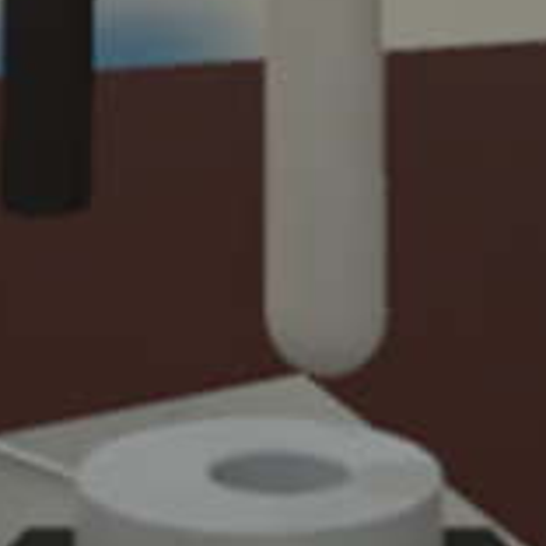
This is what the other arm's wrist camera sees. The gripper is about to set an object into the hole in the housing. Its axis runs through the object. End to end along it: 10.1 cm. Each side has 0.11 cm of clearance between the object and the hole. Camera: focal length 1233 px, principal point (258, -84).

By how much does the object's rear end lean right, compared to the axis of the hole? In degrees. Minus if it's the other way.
0
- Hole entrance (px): (280, 469)
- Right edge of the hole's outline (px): (351, 469)
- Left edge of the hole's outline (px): (209, 468)
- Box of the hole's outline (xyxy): [209, 448, 351, 492]
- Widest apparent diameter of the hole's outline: 142 px
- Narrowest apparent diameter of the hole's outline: 45 px
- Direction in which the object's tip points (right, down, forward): [0.00, 0.99, -0.13]
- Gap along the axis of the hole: 9.6 mm
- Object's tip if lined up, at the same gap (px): (280, 371)
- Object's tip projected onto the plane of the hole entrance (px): (327, 471)
